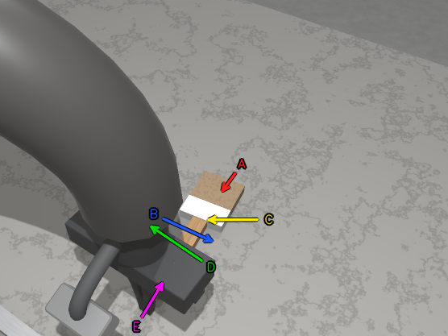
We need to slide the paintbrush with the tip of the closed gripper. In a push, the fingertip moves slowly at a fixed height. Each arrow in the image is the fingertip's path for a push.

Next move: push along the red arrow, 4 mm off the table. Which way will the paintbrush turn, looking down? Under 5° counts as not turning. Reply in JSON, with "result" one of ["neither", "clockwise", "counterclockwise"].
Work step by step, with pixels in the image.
The push goes from (235, 173) to (222, 190).
In the image, it goes mostly down.
The center of mass is at (201, 220).
The push's line passes through the center of mass.
Pushing down, through the center of mass, slides it with almost no turn.
Answer: {"result": "neither"}
